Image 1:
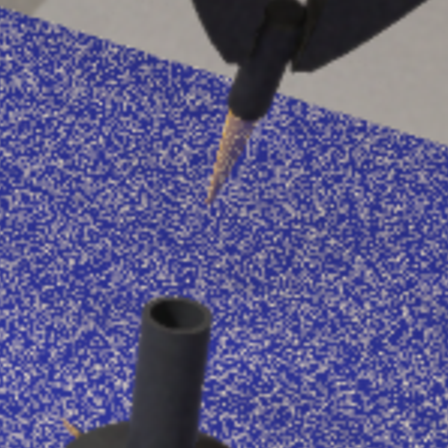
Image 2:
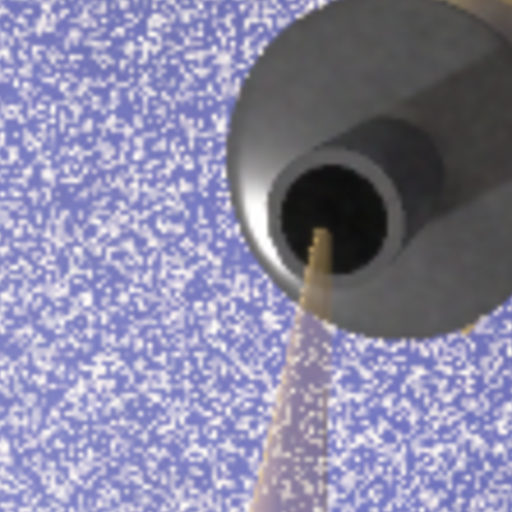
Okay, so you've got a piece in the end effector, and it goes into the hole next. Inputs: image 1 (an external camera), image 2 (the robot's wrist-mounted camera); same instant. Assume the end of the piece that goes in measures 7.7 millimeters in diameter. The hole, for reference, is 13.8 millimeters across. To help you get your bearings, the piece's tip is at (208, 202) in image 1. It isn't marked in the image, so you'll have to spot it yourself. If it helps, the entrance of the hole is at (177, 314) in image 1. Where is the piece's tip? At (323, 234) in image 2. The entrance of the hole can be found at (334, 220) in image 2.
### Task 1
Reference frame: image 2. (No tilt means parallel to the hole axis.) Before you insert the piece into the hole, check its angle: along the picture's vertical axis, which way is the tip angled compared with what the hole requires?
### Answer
Up
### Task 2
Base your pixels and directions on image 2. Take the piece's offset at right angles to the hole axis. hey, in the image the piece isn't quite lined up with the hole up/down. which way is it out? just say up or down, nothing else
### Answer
up
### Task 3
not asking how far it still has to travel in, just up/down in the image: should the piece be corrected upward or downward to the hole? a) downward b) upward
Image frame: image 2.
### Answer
a
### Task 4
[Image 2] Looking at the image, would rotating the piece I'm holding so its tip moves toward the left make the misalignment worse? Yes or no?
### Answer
Yes
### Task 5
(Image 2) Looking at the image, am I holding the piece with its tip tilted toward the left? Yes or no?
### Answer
Yes
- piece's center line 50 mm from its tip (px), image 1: (250, 96)
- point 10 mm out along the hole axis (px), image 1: (181, 281)
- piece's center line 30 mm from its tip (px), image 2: (299, 431)
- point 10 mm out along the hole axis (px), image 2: (319, 232)
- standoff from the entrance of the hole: 3.18 cm
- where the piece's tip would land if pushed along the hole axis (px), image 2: (369, 197)
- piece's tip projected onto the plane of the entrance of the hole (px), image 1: (194, 309)
